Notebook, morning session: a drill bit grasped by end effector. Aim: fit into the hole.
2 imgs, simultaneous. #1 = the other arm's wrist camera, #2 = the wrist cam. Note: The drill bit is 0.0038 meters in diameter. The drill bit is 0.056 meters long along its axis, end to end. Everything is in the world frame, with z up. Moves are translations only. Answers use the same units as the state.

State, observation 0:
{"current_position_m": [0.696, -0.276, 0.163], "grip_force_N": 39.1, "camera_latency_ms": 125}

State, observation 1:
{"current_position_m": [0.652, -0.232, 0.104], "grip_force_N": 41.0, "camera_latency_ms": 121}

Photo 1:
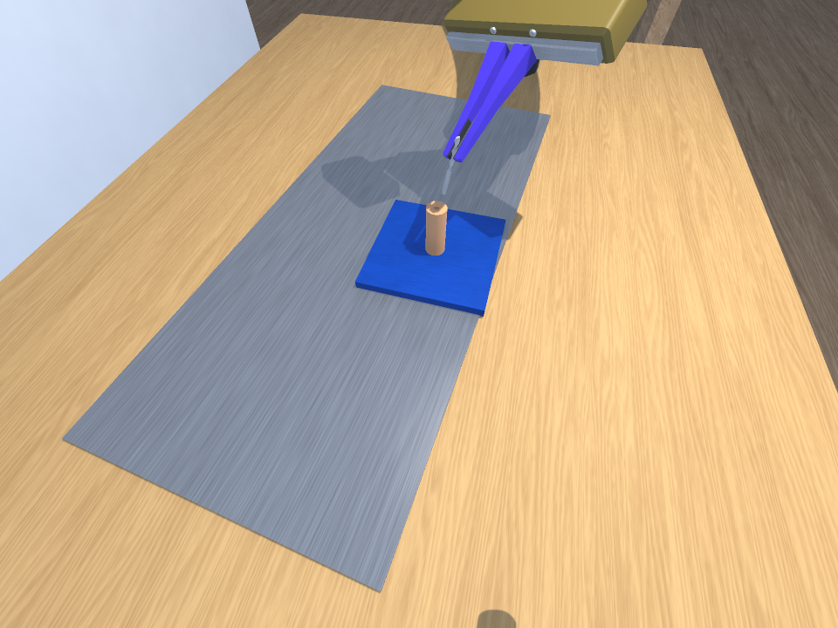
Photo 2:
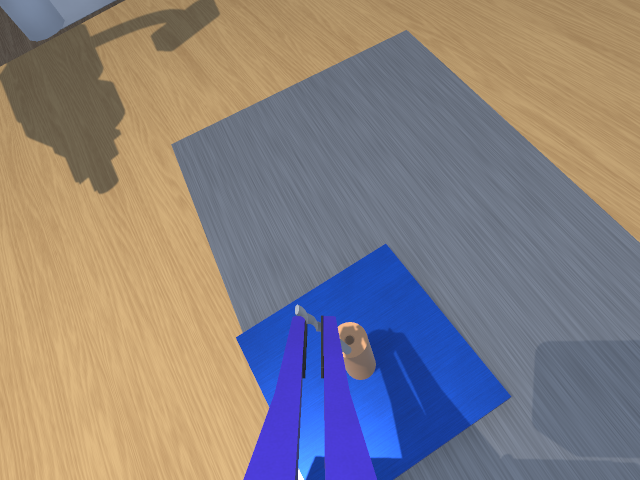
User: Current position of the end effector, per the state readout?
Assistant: [0.652, -0.232, 0.104]
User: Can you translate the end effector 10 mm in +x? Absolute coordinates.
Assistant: [0.662, -0.232, 0.104]
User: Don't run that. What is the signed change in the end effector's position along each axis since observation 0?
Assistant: [-0.044, 0.044, -0.059]
